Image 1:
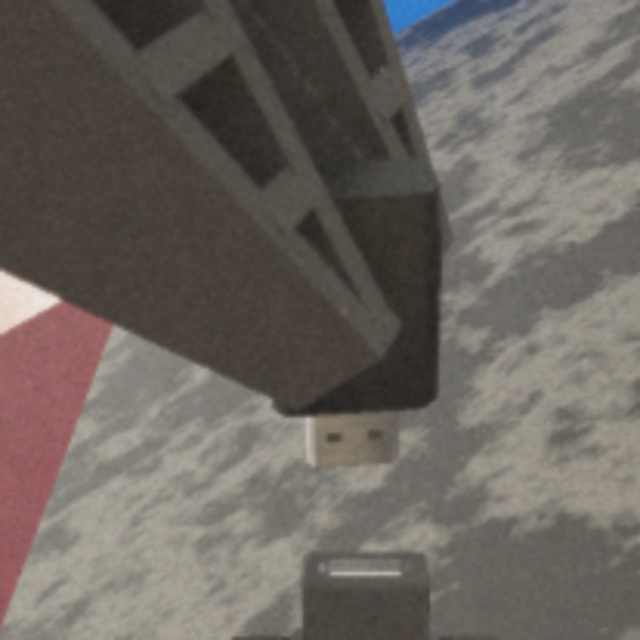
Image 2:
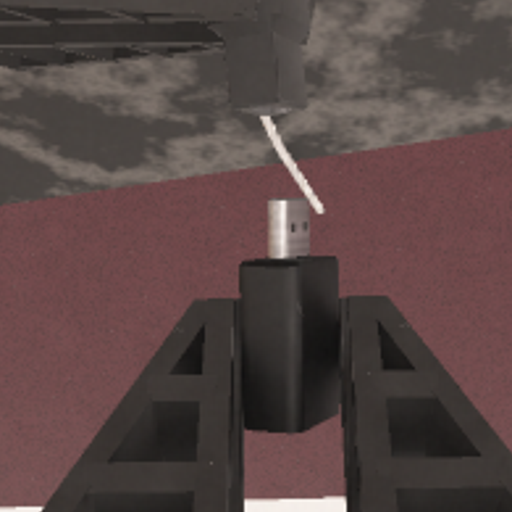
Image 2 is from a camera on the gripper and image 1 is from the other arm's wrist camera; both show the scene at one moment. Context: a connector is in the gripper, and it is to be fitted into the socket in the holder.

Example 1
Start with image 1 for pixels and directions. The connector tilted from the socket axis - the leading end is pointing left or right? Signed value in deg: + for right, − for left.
0.6
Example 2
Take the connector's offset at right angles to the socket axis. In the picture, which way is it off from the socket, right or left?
left
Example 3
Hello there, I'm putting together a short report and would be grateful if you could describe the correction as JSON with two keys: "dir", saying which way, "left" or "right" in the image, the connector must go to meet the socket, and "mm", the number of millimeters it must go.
{"dir": "right", "mm": 1.1}
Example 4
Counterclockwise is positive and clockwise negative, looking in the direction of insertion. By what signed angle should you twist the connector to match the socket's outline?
-6.4°
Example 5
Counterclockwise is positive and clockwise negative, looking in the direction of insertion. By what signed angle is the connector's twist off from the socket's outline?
+6.4°
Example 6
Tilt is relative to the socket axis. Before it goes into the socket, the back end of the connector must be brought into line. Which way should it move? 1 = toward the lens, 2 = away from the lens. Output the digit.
2
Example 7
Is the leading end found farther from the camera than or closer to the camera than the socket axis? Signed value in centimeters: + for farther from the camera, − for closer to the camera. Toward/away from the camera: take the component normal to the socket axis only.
0.12
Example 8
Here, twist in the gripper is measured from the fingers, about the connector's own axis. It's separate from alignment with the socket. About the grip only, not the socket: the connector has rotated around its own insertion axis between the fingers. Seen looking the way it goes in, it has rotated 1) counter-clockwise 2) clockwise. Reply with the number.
1
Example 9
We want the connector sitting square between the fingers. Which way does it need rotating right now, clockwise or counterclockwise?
It needs rotating clockwise, by 23.5°.
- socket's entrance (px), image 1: (365, 567)
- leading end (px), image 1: (353, 460)
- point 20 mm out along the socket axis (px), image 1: (364, 369)
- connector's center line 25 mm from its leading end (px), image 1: (347, 190)
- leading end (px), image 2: (288, 198)
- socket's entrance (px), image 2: (271, 110)
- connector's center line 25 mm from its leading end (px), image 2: (293, 412)
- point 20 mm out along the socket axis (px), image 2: (291, 278)
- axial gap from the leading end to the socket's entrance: 1.07 cm
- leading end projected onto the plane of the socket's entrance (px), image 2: (278, 107)
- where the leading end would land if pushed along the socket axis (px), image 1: (354, 560)
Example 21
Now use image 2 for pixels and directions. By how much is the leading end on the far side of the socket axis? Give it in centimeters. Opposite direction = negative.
-0.14
